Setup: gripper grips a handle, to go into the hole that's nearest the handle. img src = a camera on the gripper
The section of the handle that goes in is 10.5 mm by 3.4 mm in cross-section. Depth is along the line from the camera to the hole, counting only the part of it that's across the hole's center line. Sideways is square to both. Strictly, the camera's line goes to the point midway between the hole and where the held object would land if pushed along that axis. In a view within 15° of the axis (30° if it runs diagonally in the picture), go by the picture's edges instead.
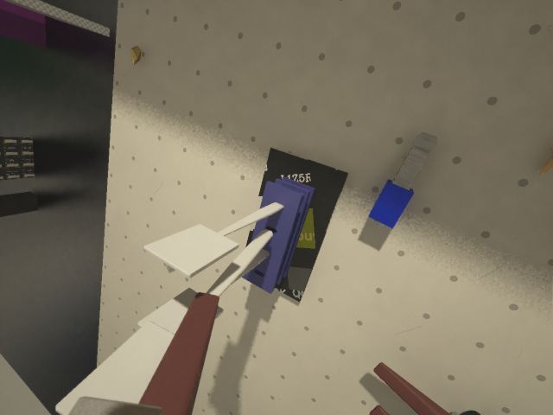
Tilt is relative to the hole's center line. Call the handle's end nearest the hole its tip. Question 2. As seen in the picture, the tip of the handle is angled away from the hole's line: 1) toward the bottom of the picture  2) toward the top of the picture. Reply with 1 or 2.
2
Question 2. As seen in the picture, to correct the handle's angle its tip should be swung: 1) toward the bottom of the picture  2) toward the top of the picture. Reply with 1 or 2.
1
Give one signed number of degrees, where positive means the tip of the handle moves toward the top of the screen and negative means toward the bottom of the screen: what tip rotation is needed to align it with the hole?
-7.9
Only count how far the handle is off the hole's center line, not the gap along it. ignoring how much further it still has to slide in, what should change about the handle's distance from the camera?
make it farther
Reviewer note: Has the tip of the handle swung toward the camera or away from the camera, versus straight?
The tip has swung 1.7° away from the camera.
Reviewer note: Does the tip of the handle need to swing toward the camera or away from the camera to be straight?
The tip needs to swing 1.7° toward the camera.
